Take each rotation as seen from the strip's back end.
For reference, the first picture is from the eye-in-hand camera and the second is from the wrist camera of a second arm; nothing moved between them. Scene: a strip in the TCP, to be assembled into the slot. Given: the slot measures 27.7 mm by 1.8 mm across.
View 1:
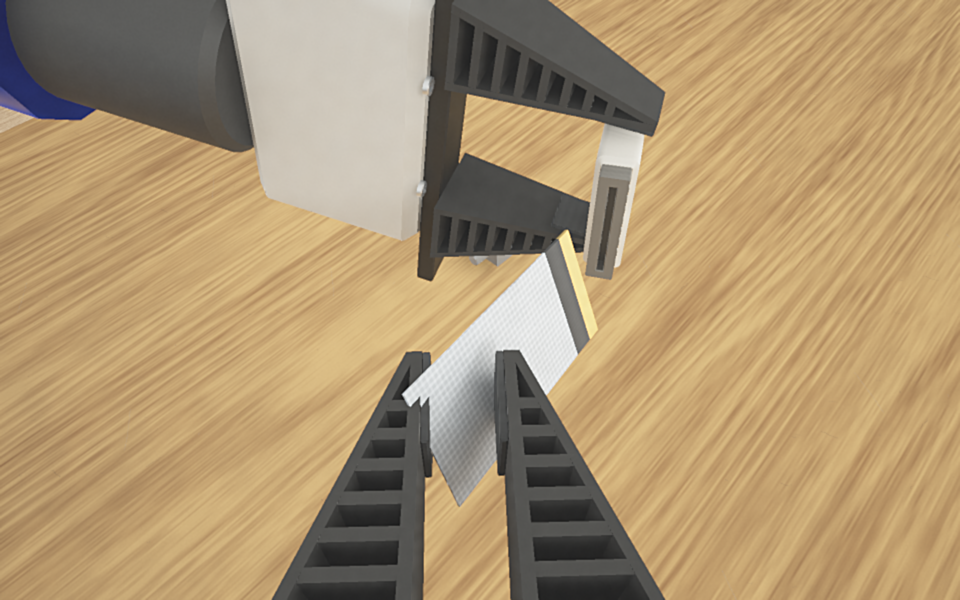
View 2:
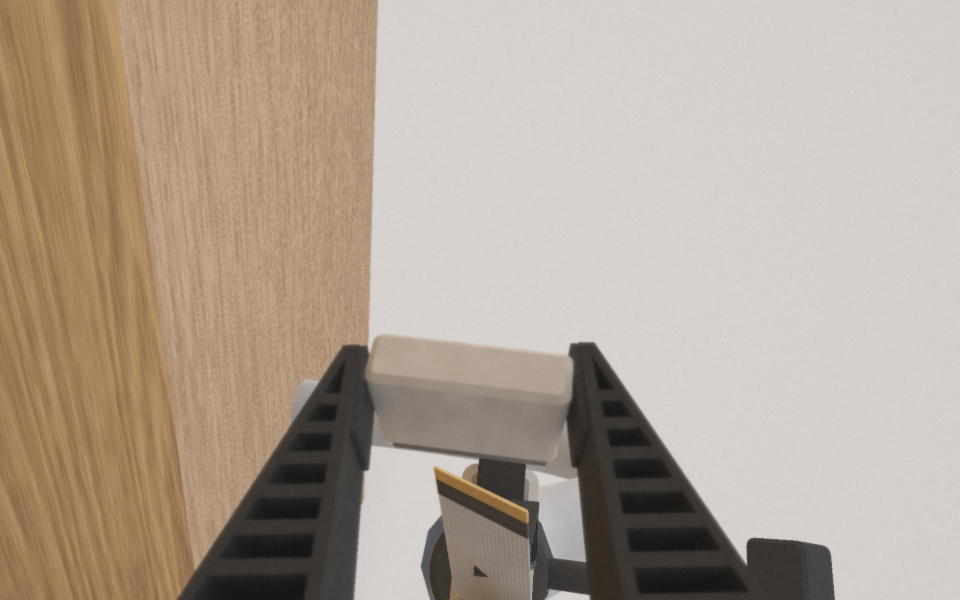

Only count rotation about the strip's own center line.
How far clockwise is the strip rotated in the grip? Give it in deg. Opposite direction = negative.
-24

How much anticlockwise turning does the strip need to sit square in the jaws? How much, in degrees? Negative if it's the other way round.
-24
